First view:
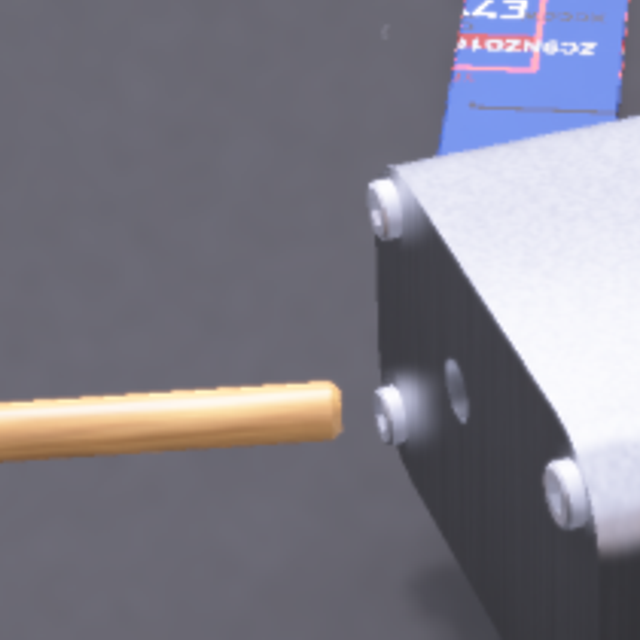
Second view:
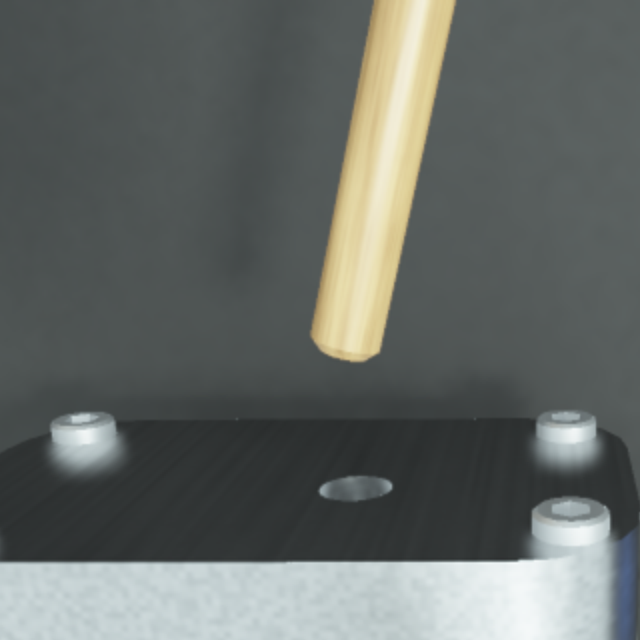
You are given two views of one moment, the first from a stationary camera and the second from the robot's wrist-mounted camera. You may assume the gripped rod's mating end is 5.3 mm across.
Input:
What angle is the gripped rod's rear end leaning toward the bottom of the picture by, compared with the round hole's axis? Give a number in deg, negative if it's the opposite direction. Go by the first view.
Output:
-9

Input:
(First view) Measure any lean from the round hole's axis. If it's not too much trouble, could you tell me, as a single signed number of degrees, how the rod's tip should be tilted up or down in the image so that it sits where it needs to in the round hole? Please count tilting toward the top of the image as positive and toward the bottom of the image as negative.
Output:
+9°

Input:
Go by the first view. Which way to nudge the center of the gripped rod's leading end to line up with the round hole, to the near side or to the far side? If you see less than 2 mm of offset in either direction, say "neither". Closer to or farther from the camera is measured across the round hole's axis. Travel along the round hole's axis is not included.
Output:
neither

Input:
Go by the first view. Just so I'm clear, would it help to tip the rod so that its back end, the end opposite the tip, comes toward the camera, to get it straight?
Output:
Yes

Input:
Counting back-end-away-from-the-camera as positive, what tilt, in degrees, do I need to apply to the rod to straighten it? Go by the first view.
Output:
-13 degrees
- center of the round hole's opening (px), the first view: (456, 390)
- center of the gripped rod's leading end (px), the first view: (341, 410)
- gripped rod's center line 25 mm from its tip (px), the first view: (65, 428)
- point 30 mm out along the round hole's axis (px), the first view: (141, 460)
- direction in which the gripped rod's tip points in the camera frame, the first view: [1.00, -0.06, 0.01]
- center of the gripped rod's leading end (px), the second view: (343, 353)
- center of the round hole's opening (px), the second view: (356, 488)
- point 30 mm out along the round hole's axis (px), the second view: (322, 83)
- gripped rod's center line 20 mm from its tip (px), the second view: (399, 76)
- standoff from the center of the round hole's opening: 11.2 mm
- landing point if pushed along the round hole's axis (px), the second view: (354, 490)
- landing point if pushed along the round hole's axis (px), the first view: (456, 384)
